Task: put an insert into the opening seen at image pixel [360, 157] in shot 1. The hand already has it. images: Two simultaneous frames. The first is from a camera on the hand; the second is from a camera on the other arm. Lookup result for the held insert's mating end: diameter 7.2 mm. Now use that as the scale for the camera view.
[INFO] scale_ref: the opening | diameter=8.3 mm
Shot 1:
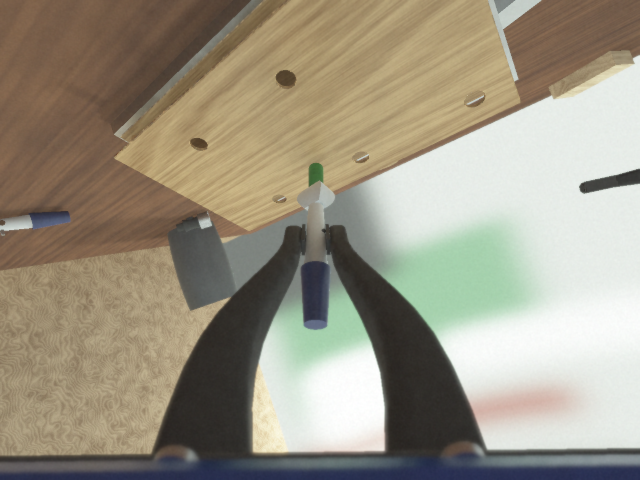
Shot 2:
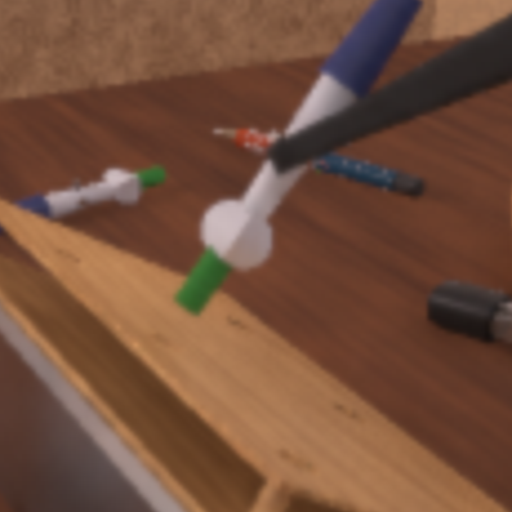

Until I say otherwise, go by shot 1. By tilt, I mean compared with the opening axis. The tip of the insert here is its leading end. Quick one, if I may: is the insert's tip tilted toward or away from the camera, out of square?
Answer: Away
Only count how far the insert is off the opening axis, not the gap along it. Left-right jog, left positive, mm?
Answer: -22 mm
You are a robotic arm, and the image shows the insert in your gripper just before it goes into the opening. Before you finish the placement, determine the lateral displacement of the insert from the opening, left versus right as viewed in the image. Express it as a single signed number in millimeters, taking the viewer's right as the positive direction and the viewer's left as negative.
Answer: -22 mm
